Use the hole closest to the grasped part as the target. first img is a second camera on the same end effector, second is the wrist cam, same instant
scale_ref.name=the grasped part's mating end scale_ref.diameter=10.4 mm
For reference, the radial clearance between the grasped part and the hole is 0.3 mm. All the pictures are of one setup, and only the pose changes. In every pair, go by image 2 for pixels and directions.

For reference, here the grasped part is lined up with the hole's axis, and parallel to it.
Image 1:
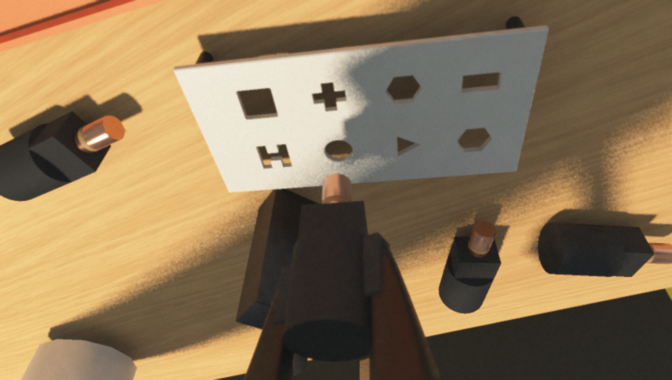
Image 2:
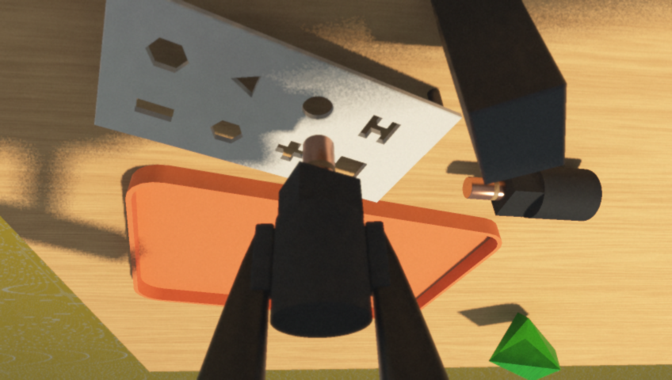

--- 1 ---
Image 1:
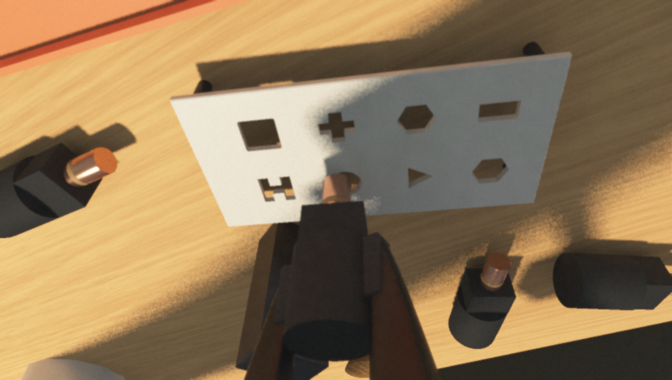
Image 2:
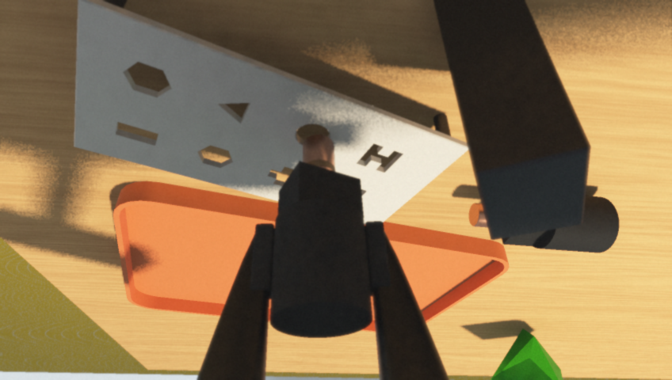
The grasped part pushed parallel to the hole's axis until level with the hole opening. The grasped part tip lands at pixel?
(318, 142)
